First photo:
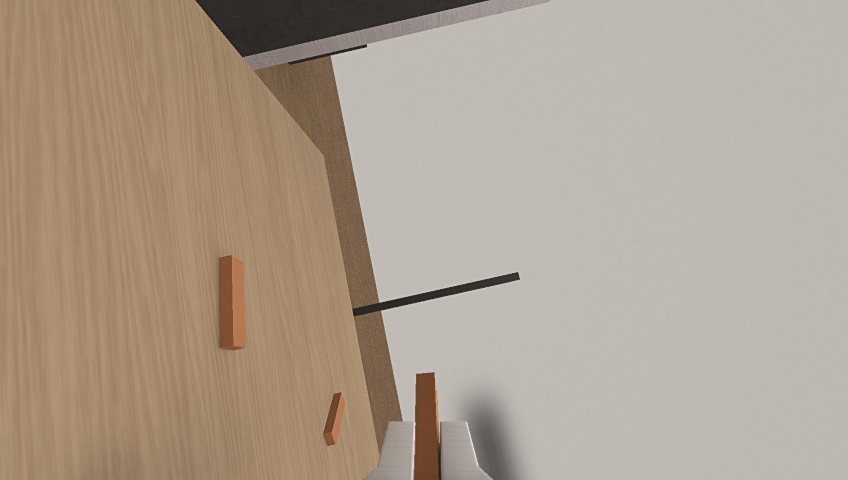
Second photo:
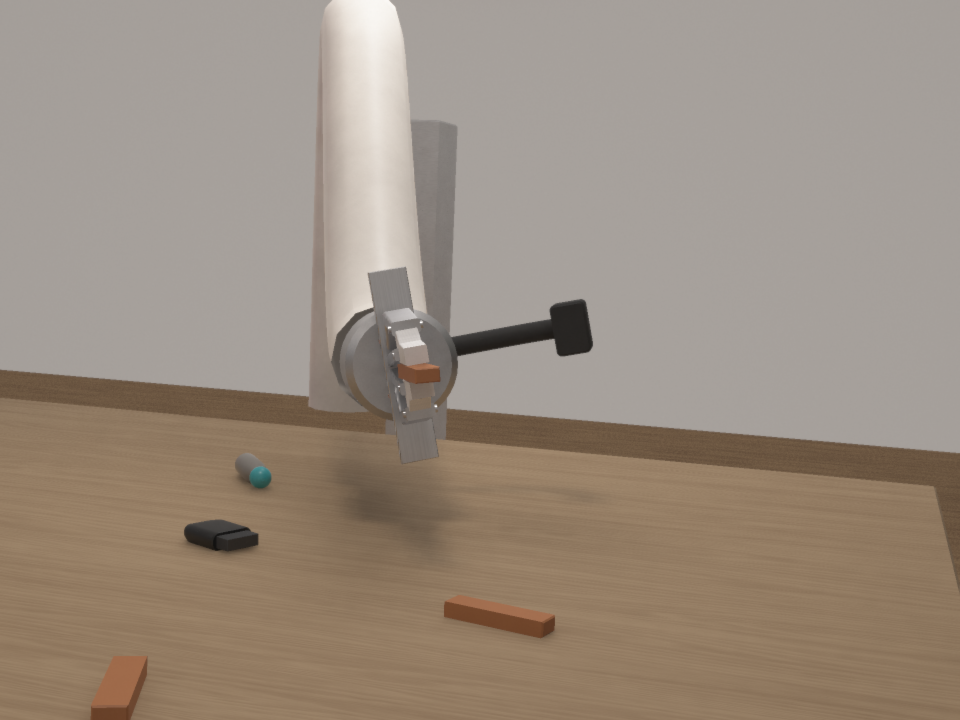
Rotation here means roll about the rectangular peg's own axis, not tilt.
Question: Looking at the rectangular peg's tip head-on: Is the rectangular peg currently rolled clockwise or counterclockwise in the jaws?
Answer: clockwise
